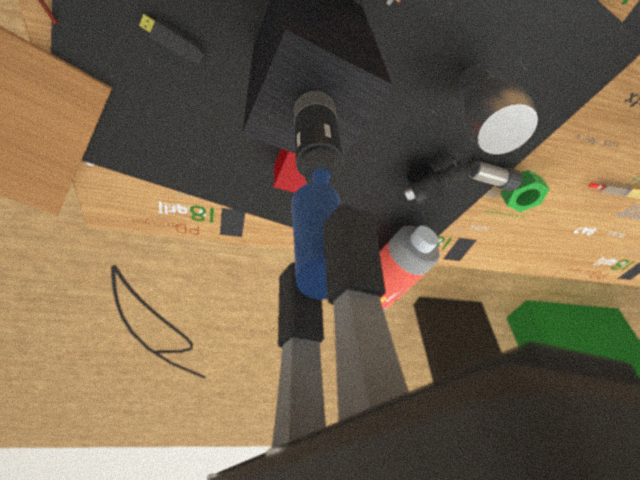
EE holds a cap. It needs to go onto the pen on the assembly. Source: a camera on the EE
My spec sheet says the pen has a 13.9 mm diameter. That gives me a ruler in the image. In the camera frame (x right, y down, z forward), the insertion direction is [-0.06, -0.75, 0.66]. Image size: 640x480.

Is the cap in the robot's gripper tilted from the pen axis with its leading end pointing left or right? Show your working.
Leading end at (315, 202)
30 mm back along its center line: (324, 261)
If it were straight, that would be at (320, 272)
The difference has a component of 4.5 px right
At about 3.45 px/mm, that's 4.5 / 3.45 = 1.3 mm
Its back end leans asin(1.3 / 30) = 2° that way, so its leading end points left
So: left
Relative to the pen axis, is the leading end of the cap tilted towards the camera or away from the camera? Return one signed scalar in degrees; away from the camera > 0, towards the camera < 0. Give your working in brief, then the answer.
If it were straight, the cap would be seen about 43° from end-on
It's seen about 34° from end-on
Its back end leans 43 - 34 = 9° towards the camera, so its leading end points away from the camera
So: 9
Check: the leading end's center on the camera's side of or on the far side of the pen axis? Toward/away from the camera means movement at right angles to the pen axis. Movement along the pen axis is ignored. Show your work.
Leading end at (315, 202), pen at (321, 184)
Gap along the axis ≈ 11.5 mm
Pushed straight on, it lands at (313, 181)
Its miss has a component of 4.1 px towards the camera
Scale that way ≈ 2.1 px/mm
Offset = 4.1 / 2.1 = 2.0 mm
So: camera's side
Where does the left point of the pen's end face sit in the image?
(316, 185)
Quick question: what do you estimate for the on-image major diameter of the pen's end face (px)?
11
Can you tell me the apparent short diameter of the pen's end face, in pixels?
9
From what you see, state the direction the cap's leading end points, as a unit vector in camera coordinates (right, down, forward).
[-0.09, -0.63, 0.77]
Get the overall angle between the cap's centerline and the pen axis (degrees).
9
